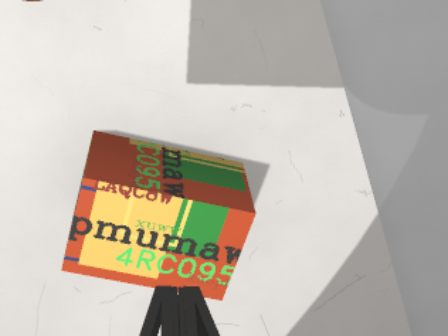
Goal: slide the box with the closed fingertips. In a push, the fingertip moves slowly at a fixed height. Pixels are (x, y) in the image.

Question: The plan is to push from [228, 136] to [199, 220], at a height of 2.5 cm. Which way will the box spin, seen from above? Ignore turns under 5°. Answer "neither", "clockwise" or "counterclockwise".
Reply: clockwise
